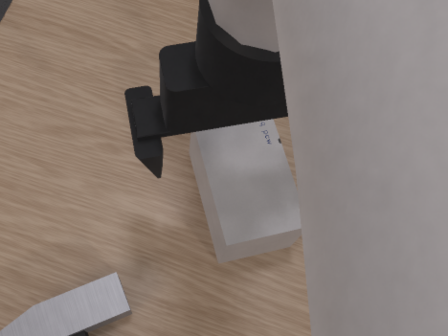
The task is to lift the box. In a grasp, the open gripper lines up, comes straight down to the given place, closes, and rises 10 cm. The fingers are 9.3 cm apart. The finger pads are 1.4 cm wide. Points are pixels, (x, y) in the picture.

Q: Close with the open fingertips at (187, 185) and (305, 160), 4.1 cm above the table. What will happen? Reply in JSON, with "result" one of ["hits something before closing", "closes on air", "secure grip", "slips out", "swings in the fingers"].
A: {"result": "secure grip"}
